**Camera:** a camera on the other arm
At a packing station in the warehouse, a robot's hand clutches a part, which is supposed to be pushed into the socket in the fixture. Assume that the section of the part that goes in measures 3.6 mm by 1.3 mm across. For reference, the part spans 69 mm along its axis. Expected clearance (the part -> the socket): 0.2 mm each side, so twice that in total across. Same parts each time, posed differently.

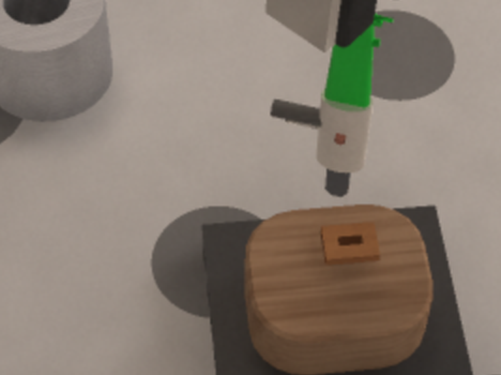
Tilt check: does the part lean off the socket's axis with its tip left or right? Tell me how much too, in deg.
0 degrees
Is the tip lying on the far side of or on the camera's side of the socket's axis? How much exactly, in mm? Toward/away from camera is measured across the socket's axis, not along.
0.6 mm to the far side
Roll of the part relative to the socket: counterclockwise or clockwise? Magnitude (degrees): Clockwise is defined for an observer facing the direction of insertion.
21 degrees clockwise
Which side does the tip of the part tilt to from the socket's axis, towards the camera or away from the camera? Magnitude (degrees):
1 degree away
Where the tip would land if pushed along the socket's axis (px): (331, 235)

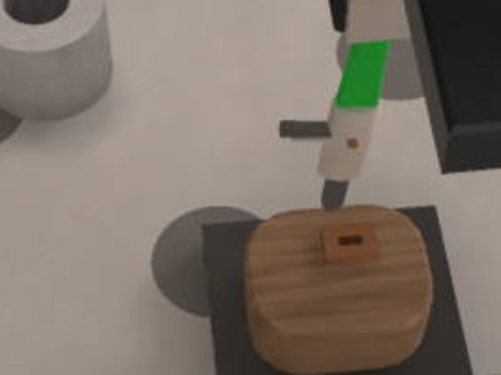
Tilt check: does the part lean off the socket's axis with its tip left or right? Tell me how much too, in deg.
5 degrees left
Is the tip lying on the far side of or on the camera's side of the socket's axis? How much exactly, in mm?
3.6 mm to the far side
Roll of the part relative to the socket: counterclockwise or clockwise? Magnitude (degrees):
0 degrees
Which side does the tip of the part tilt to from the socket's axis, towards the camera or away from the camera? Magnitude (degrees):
7 degrees towards
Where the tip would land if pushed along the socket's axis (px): (329, 219)

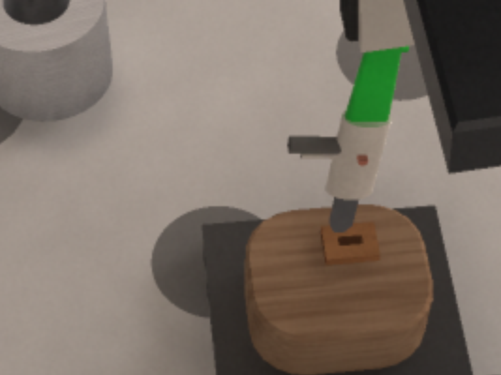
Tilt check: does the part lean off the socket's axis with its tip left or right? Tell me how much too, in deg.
5 degrees left
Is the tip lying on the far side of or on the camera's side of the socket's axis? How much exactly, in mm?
1.9 mm to the camera's side
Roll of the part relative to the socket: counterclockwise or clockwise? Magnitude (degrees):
0 degrees
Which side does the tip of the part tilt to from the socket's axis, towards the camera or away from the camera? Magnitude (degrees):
11 degrees towards
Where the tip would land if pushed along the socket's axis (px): (336, 248)

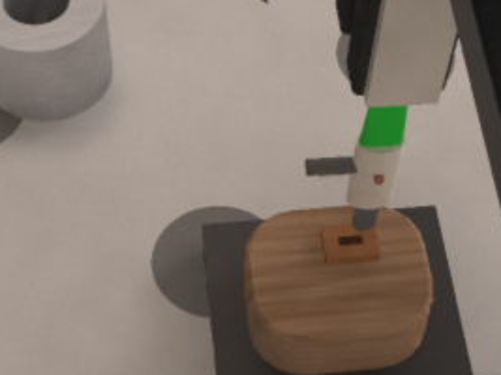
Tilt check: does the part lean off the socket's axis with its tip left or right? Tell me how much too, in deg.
2 degrees left
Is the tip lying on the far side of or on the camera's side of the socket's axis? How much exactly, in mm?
2.0 mm to the far side
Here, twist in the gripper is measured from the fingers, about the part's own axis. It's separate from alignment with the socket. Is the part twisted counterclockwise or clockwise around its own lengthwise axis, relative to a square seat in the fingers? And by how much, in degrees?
0 degrees
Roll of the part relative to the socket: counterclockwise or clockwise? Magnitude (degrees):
0 degrees
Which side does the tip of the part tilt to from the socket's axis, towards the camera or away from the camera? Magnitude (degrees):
1 degree away
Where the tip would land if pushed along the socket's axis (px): (361, 231)

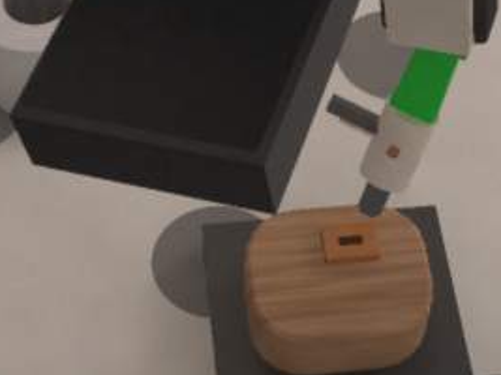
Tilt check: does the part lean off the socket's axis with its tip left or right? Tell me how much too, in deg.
9 degrees left
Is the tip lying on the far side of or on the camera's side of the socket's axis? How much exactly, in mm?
9.4 mm to the camera's side
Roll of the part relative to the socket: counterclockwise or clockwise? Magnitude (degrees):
31 degrees clockwise
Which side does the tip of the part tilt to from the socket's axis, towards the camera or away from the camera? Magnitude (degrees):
2 degrees towards
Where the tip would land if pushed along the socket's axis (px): (356, 291)

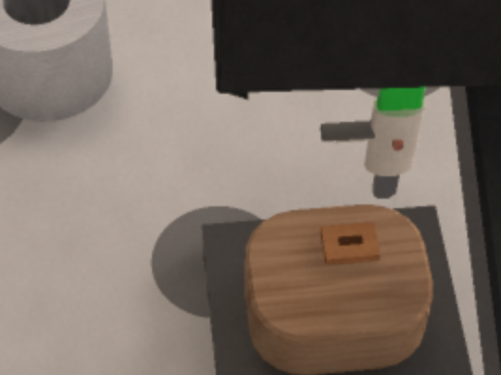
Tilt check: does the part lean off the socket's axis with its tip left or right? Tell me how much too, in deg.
1 degree left
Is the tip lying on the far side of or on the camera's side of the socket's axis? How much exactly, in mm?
0.9 mm to the far side
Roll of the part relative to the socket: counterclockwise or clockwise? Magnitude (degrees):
1 degree clockwise
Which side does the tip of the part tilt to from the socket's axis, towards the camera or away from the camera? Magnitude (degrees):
3 degrees away
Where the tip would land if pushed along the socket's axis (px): (376, 239)

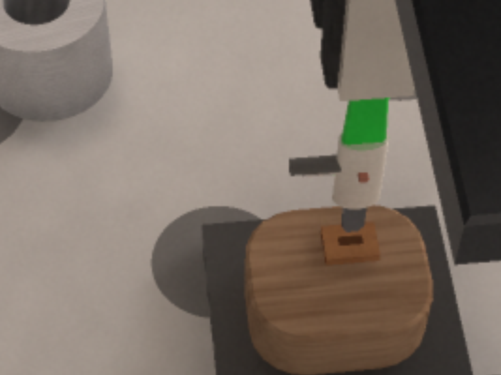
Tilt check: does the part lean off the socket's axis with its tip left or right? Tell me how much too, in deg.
0 degrees
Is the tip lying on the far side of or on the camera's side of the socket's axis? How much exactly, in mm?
0.0 mm
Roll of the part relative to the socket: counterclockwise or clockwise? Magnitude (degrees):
0 degrees
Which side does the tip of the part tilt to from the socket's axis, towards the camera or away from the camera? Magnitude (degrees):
0 degrees
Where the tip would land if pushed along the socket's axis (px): (350, 240)

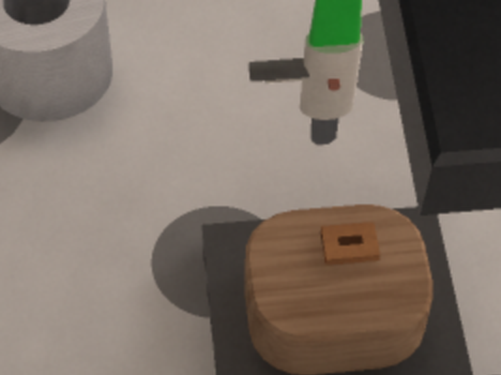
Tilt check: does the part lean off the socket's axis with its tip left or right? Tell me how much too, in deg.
1 degree left
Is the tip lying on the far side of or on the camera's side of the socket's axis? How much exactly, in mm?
3.5 mm to the camera's side
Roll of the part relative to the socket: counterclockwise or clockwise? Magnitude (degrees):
0 degrees
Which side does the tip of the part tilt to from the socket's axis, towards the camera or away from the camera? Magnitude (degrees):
4 degrees away
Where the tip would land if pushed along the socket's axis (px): (312, 254)
